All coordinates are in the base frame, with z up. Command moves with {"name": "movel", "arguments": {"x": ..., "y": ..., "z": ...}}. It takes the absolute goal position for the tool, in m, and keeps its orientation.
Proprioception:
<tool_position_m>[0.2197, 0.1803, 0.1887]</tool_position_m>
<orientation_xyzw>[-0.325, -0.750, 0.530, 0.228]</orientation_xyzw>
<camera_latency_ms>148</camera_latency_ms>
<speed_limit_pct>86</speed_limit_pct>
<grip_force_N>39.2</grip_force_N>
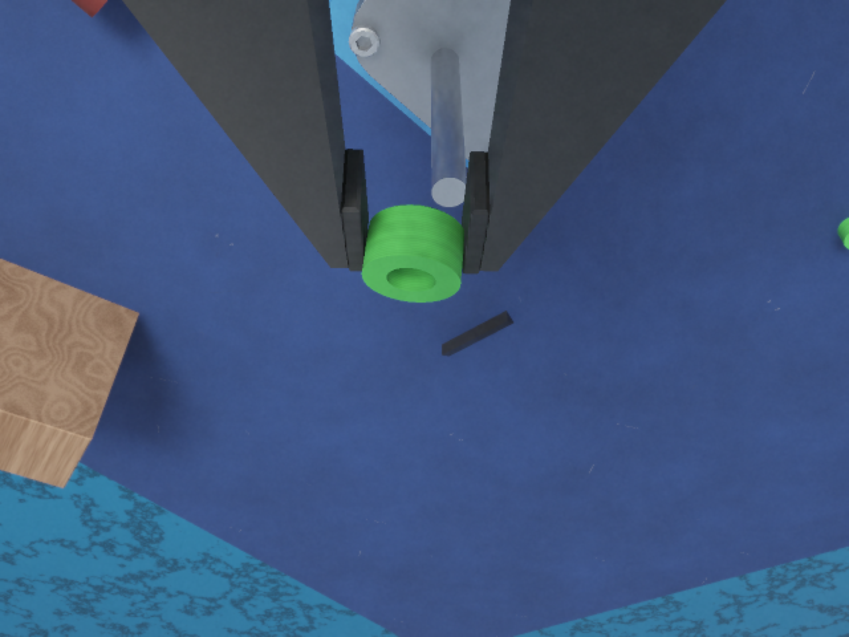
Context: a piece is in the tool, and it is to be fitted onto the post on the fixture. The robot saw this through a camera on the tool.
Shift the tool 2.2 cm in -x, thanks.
{"name": "movel", "arguments": {"x": 0.1977, "y": 0.1803, "z": 0.1887}}
